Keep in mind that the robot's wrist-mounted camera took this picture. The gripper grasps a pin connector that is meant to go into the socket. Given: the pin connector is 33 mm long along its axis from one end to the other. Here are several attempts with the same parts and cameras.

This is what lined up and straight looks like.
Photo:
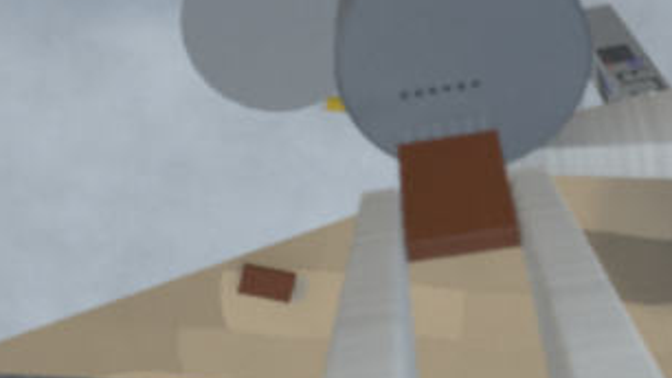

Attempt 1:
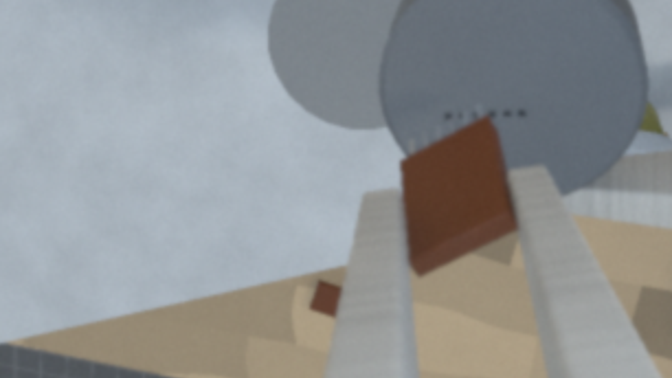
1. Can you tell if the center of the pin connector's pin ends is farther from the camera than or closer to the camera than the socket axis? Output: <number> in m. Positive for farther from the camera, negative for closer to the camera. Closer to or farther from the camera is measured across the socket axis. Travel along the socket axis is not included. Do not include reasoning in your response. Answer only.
0.000

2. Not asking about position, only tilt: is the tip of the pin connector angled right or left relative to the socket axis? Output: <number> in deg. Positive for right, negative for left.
-9

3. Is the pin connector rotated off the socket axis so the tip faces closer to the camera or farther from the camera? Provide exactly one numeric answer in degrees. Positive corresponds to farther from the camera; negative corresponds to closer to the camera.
-1
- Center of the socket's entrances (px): (484, 115)
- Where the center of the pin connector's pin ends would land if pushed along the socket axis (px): (447, 108)
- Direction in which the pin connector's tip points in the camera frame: [-0.04, -0.52, 0.85]

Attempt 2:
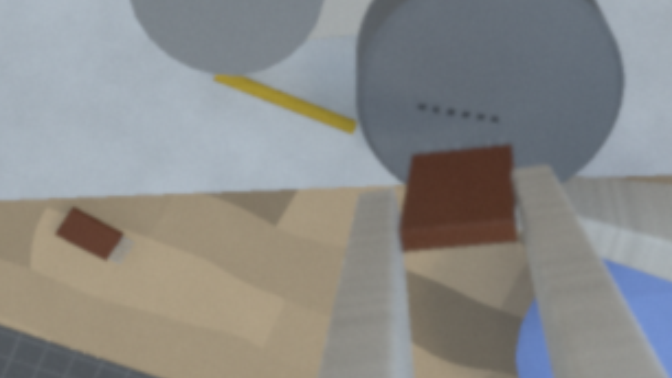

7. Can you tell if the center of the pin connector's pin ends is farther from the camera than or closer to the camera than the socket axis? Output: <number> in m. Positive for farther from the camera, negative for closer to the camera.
+0.003

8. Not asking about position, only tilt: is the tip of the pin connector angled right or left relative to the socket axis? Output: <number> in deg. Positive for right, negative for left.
+5

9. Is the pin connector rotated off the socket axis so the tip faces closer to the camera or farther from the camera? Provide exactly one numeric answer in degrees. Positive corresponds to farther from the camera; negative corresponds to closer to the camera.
+10
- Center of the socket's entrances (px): (458, 114)
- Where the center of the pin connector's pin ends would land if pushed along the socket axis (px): (462, 130)
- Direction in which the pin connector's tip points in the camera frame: [0.09, -0.39, 0.92]

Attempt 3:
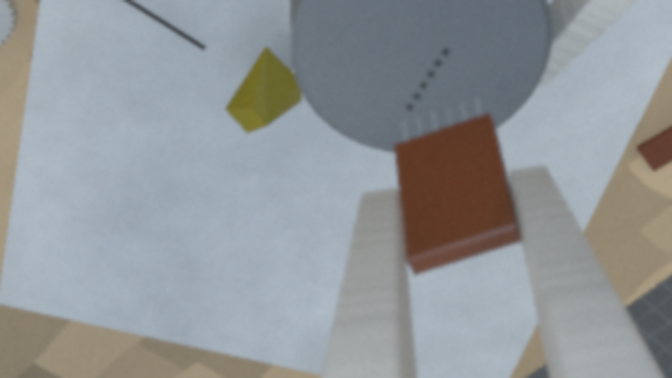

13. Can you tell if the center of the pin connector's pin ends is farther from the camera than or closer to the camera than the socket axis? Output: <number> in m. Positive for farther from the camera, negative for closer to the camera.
-0.001

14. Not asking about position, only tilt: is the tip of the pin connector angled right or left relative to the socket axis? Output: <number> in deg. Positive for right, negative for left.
+2

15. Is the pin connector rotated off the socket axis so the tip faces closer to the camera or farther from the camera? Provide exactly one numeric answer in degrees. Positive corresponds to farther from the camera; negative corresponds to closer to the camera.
-2
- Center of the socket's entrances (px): (427, 80)
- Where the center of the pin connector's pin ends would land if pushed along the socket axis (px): (432, 73)
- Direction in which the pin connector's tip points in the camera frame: [-0.07, -0.61, 0.79]

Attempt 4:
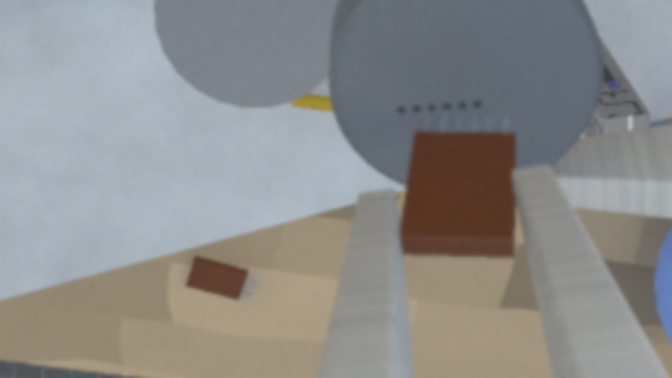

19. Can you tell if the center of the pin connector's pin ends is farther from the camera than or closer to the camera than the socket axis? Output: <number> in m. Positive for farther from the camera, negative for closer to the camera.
+0.002

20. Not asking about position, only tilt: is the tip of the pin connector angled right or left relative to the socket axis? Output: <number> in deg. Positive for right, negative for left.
+8

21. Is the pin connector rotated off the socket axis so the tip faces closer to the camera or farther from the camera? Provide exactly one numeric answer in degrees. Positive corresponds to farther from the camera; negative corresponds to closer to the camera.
-1
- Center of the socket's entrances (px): (439, 107)
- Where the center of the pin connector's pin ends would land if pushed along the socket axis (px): (466, 114)
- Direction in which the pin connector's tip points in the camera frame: [0.10, -0.56, 0.82]

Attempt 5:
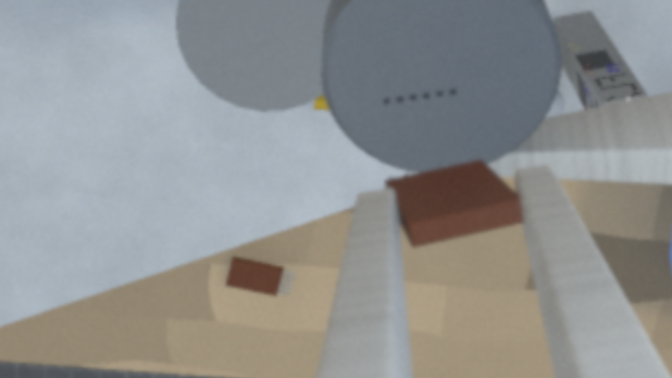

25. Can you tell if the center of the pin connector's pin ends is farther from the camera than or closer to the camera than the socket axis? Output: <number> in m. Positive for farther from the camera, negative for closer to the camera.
0.000

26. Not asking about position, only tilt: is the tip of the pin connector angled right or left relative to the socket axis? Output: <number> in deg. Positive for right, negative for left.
-8

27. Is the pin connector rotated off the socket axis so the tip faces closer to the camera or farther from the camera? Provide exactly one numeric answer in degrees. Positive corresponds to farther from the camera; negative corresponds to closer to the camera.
+20
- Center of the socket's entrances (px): (419, 97)
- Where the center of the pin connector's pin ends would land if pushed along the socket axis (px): (419, 96)
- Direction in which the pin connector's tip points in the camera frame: [-0.14, -0.18, 0.97]

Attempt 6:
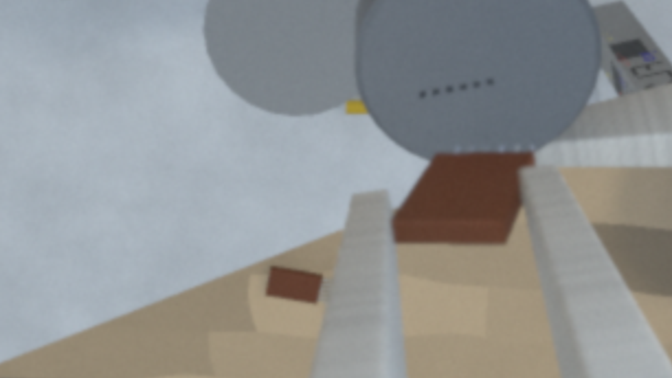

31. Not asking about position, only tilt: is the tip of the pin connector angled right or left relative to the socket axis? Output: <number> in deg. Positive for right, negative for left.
+16

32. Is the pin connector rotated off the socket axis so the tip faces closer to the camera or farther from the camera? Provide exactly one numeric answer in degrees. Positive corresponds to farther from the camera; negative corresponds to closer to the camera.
+13
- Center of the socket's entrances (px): (456, 88)
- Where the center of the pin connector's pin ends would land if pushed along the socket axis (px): (480, 86)
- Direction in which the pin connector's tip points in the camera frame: [0.28, -0.35, 0.89]
